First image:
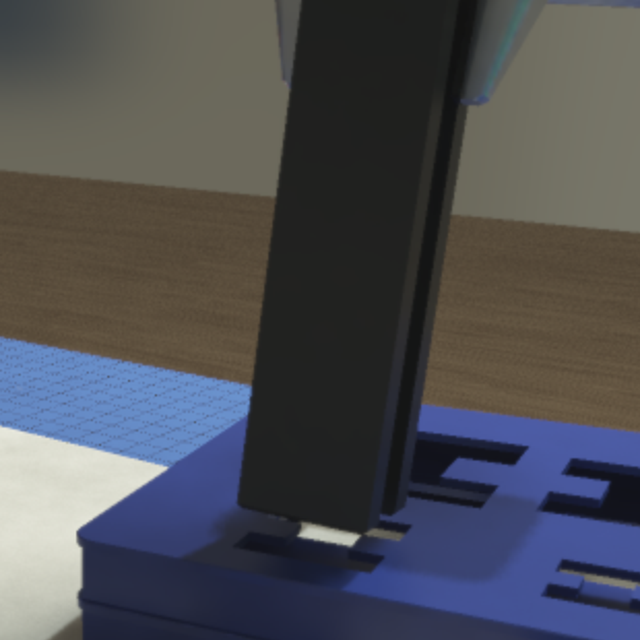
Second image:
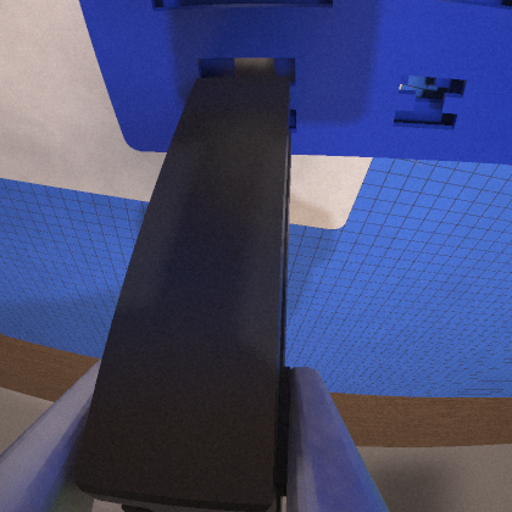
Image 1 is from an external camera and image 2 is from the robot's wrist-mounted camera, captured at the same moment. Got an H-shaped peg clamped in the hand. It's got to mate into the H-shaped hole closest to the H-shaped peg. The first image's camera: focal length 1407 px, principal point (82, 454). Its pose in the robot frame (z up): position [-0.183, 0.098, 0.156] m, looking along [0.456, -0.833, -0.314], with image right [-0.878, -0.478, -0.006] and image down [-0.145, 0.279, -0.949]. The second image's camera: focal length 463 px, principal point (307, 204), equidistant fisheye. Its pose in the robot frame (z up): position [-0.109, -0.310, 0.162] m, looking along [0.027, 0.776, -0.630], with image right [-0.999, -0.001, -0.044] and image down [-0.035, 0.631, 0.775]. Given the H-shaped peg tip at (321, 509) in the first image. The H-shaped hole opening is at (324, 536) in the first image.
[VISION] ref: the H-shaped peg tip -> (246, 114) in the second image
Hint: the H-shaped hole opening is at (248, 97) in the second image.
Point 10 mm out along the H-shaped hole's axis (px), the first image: (326, 497)
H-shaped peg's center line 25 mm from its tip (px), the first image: (336, 407)
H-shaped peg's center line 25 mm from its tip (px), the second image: (238, 157)
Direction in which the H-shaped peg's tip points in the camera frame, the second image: [0.00, -0.69, 0.73]
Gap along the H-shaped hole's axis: 7.5 mm
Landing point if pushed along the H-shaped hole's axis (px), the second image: (249, 101)
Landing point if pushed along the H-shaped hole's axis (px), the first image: (320, 538)
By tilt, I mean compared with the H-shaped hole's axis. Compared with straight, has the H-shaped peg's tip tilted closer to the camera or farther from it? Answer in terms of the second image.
Farther from the camera.
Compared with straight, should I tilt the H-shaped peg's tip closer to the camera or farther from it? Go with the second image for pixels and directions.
Closer to the camera.
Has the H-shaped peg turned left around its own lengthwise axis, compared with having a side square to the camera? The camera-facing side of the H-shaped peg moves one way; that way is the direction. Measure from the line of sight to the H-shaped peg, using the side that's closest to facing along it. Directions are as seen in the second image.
Yes
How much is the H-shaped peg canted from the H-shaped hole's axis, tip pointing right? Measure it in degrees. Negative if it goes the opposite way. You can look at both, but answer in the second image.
-1
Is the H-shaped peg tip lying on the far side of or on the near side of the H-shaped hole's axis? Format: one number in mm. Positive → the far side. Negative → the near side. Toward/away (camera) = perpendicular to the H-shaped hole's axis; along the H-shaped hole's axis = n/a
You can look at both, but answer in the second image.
2.1
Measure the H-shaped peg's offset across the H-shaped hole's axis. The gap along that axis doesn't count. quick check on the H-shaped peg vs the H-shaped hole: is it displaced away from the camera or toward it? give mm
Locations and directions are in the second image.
away from the camera, 2.1 mm
